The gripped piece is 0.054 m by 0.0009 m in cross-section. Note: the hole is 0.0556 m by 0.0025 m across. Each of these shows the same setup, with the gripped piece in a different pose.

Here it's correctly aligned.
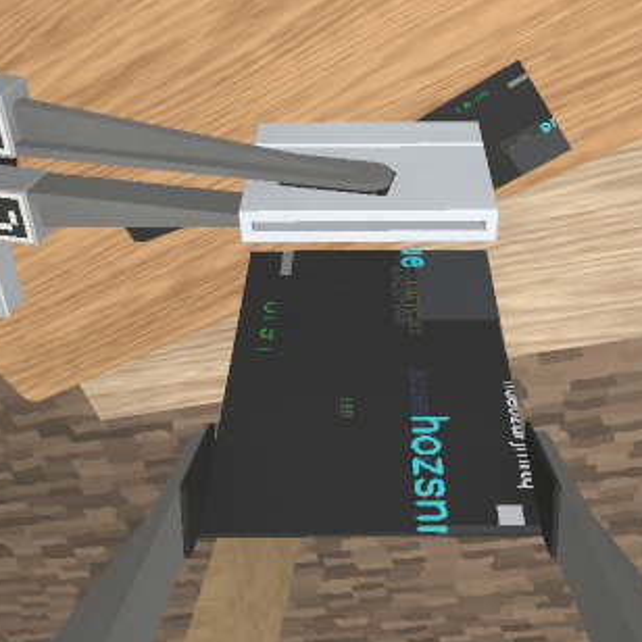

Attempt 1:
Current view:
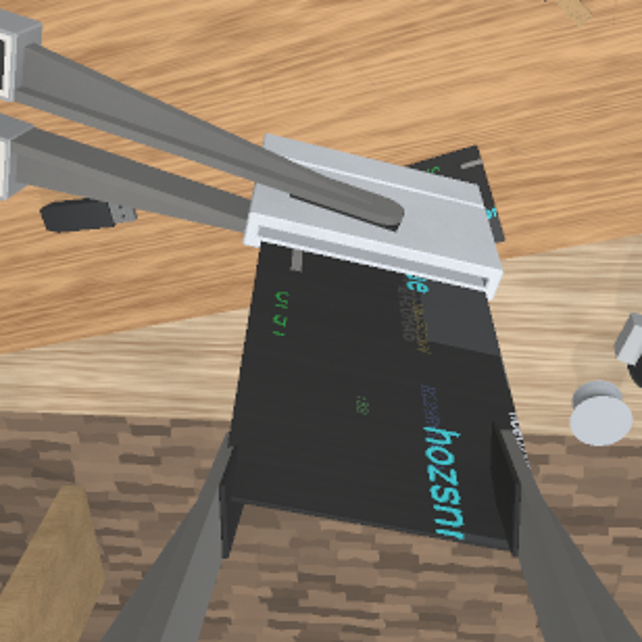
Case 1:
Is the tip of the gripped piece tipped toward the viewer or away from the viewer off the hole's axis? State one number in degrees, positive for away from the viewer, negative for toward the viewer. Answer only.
0

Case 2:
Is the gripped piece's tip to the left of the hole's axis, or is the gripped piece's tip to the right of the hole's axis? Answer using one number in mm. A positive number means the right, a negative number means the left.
-0.1

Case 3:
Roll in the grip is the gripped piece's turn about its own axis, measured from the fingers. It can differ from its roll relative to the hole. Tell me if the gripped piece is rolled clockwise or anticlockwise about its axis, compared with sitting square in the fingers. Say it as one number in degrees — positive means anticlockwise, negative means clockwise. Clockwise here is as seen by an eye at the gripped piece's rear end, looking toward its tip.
-15

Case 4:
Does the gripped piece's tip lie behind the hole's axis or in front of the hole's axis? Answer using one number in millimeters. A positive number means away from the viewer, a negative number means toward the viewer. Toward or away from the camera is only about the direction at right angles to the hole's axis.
0.6

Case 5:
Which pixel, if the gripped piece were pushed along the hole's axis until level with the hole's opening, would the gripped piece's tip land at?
(374, 260)

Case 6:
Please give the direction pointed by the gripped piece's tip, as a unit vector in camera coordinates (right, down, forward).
[-0.02, -0.55, 0.83]

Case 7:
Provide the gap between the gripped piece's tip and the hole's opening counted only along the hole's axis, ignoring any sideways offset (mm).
3.7 mm

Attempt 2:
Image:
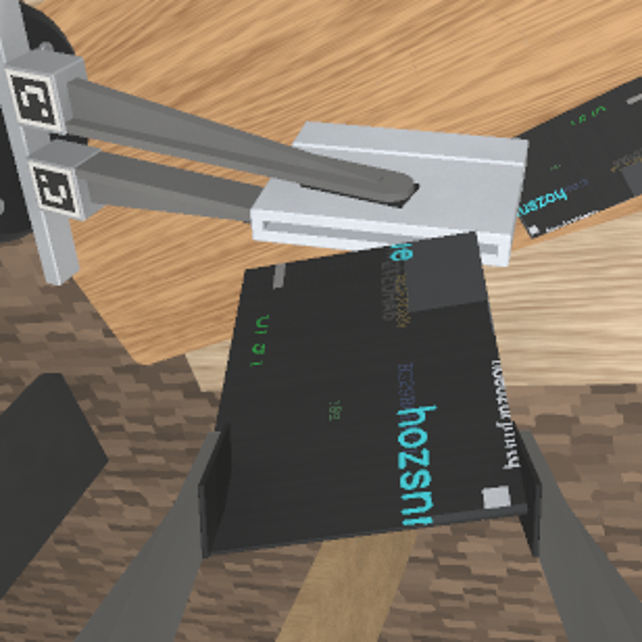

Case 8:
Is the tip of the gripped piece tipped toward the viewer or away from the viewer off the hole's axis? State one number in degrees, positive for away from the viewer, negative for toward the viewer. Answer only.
4

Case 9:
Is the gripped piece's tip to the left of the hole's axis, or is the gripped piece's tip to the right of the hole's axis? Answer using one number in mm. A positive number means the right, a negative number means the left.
-2.7

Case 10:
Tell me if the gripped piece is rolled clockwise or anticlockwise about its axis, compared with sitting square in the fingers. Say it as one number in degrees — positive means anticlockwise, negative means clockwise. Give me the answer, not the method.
11

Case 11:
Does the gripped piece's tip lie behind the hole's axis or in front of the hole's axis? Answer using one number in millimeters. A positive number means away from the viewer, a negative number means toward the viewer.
1.4

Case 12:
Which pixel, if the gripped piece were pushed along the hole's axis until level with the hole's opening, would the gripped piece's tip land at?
(364, 239)

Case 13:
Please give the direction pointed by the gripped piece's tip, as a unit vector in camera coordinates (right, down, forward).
[0.00, -0.61, 0.79]

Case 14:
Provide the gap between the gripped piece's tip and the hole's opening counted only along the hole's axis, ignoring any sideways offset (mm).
5.7 mm

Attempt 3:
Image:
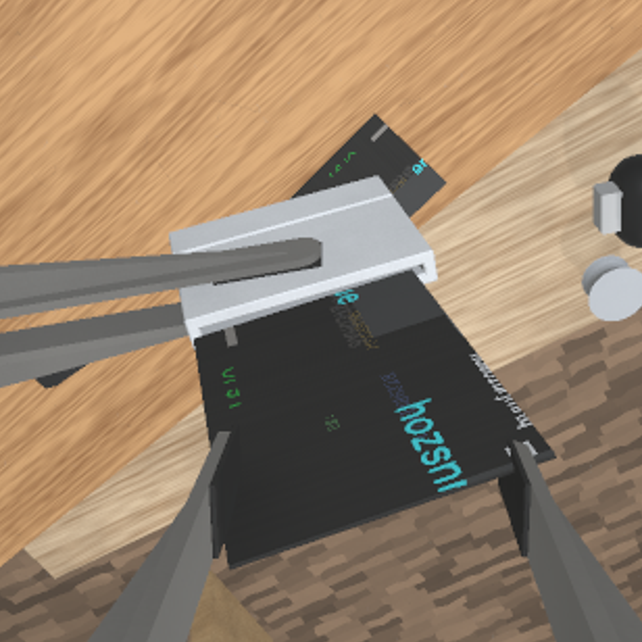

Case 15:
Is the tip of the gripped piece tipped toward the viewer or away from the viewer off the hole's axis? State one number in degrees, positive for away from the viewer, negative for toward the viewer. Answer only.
6

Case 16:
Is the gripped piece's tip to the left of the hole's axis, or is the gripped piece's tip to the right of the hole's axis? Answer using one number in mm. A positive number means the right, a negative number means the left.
-2.7

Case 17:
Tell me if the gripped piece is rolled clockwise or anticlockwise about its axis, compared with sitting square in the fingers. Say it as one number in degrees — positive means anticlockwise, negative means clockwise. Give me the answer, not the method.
13

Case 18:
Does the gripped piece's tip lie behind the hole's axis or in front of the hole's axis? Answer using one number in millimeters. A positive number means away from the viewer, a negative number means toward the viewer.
-1.8

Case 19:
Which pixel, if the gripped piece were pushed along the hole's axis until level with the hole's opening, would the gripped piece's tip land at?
(301, 299)

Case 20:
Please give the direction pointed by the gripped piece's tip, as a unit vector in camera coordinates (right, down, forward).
[-0.22, -0.43, 0.88]

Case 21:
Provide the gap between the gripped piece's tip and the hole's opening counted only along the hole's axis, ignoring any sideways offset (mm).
2.9 mm

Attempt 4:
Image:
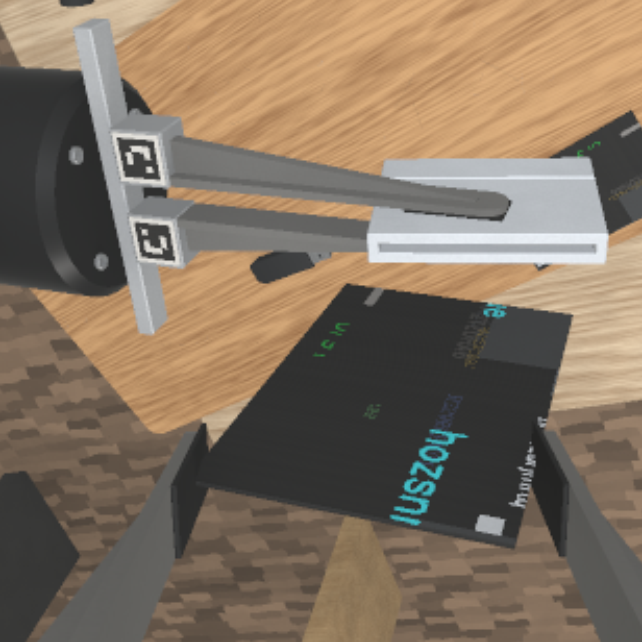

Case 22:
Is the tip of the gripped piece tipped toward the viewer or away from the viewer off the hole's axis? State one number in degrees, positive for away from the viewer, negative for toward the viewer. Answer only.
7

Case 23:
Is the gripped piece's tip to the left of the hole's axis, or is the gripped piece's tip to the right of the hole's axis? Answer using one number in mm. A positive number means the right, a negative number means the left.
-6.8

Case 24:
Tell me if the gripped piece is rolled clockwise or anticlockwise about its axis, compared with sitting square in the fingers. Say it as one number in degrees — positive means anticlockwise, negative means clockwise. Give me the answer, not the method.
-2

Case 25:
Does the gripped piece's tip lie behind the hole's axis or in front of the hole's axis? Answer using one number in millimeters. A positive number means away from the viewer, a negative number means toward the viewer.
-1.3

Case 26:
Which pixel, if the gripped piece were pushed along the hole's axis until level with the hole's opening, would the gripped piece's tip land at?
(459, 244)

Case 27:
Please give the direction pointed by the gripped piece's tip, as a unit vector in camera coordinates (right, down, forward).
[0.29, -0.44, 0.85]

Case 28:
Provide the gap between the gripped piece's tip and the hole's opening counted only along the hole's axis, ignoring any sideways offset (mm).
28.4 mm

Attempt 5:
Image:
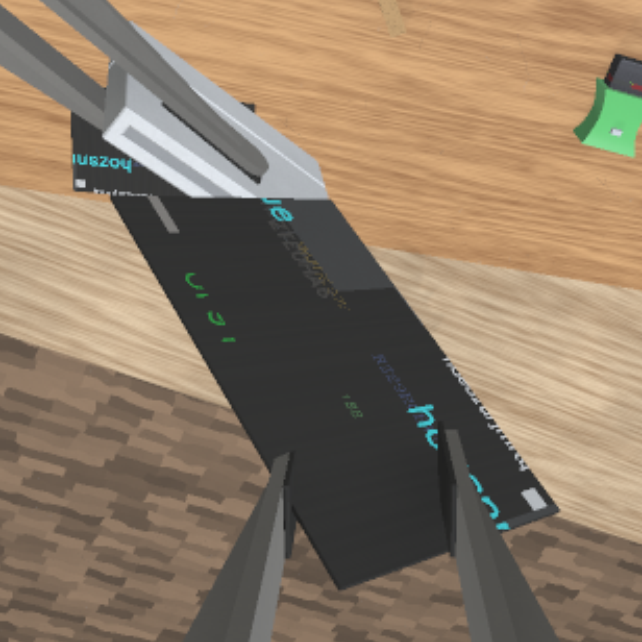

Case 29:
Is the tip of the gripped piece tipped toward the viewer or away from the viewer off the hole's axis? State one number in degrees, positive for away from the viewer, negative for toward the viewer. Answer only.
-19

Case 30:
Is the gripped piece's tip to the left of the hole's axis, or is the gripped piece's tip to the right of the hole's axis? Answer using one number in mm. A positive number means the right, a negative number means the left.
-0.5

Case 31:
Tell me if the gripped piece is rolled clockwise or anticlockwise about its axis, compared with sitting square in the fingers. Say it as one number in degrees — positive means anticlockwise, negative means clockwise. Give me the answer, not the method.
-33

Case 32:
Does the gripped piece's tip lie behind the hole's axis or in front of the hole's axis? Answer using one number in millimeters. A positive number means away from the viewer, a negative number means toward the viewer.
-8.4

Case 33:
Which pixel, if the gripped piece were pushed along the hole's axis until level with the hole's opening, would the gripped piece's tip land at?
(226, 170)

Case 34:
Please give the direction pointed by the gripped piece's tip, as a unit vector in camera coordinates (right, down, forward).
[-0.51, -0.74, 0.44]

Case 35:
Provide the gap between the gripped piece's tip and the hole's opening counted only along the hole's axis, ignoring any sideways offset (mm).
12.3 mm

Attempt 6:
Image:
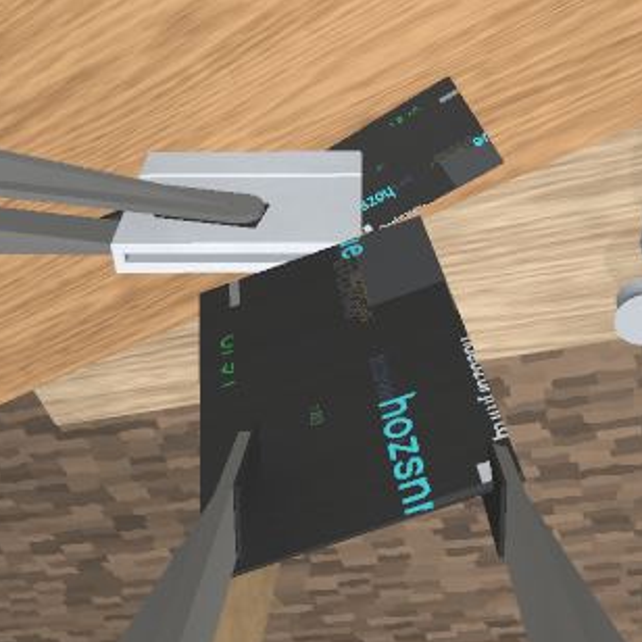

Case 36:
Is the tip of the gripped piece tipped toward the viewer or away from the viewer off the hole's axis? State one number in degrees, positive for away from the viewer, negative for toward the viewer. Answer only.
2

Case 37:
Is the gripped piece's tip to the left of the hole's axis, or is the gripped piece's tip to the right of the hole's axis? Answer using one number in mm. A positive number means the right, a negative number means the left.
16.9

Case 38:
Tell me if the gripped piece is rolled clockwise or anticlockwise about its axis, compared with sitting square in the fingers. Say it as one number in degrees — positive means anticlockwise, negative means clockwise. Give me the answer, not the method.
17

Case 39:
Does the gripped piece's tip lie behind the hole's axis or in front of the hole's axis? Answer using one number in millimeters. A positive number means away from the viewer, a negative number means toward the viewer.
-13.2

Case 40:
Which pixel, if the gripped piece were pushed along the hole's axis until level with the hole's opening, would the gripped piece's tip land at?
(311, 224)

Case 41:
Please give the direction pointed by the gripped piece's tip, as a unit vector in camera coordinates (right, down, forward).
[-0.14, -0.60, 0.79]

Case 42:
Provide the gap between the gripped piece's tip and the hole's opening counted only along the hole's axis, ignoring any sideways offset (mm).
14.4 mm

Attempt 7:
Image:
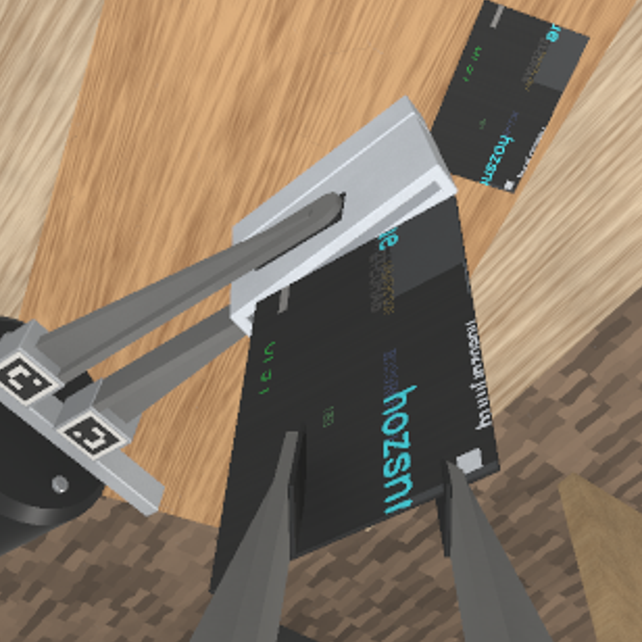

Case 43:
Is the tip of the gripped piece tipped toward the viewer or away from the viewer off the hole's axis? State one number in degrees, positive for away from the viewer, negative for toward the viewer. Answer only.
-4

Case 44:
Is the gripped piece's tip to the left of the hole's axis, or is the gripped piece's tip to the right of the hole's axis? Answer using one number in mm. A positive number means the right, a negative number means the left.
2.8

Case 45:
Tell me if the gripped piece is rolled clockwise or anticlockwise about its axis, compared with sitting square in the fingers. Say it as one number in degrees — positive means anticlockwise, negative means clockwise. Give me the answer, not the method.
32

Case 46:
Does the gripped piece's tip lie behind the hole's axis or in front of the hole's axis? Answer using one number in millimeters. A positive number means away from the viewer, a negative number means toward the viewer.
-2.7

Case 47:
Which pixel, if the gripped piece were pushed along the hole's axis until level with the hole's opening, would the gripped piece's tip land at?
(350, 244)

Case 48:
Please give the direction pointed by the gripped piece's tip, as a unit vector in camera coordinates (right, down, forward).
[0.00, -0.61, 0.79]

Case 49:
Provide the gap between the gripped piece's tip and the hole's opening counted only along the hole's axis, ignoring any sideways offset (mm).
3.9 mm
